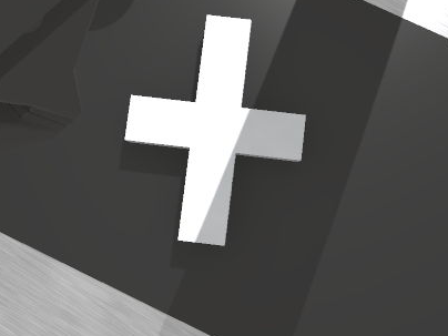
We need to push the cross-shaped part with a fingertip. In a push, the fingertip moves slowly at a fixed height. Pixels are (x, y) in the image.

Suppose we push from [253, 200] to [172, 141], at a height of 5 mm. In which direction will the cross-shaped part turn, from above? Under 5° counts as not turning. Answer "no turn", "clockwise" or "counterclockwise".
clockwise
